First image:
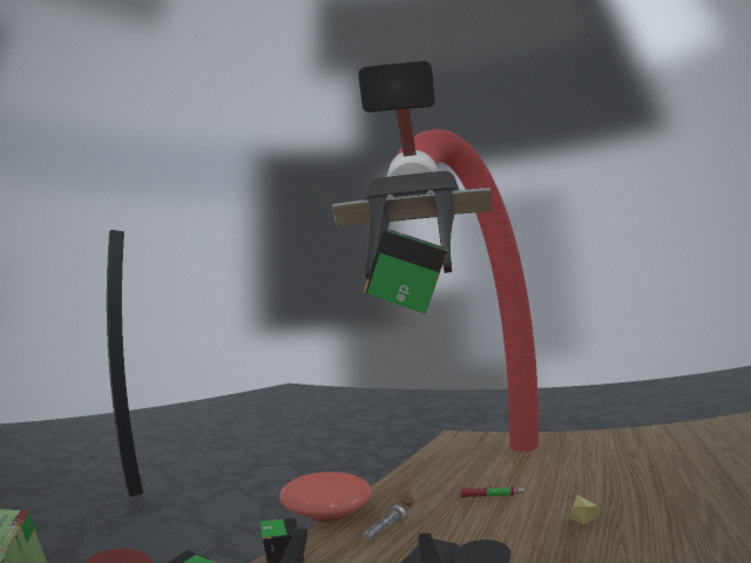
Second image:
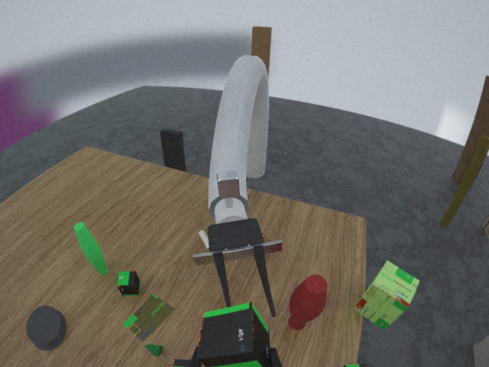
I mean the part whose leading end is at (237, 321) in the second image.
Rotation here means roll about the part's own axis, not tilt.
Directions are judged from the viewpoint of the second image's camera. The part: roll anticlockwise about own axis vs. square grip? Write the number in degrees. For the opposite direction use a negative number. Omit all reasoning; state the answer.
24
